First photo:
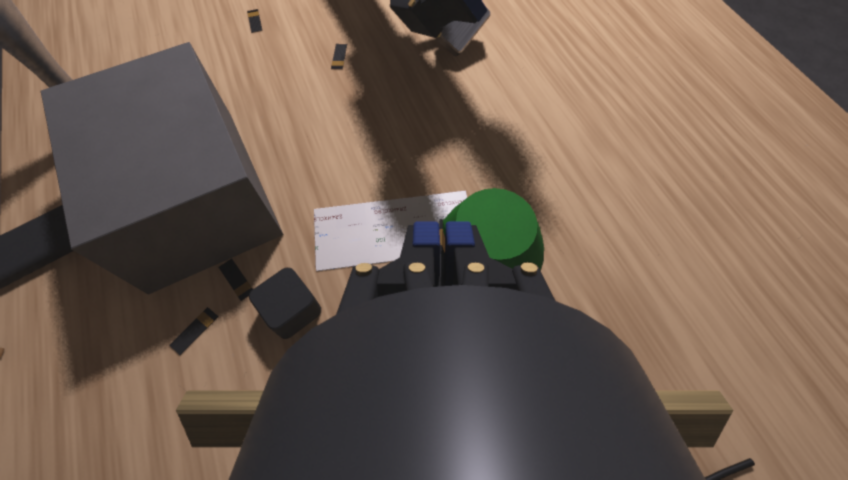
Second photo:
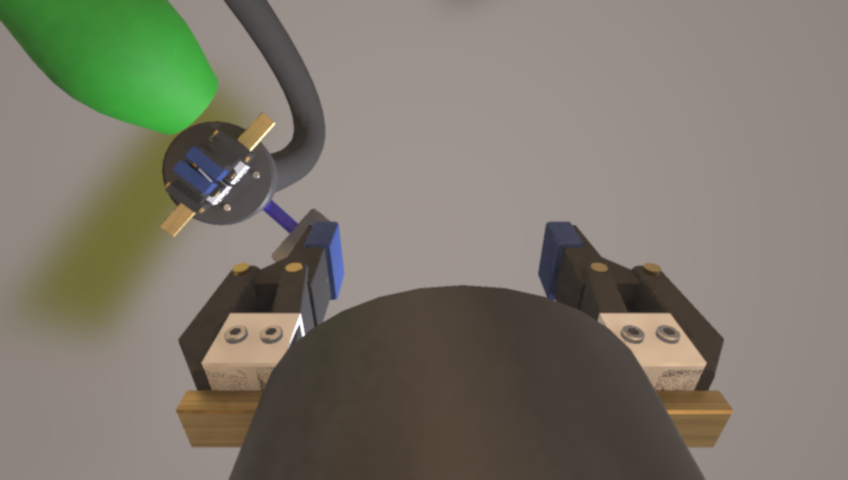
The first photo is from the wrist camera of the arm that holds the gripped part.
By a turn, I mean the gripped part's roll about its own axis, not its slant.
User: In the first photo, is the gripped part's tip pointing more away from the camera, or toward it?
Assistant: Away
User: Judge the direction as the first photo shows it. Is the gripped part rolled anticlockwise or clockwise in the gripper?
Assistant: Anticlockwise
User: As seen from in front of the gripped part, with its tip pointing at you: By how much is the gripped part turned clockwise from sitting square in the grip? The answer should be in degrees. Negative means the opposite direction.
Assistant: 10
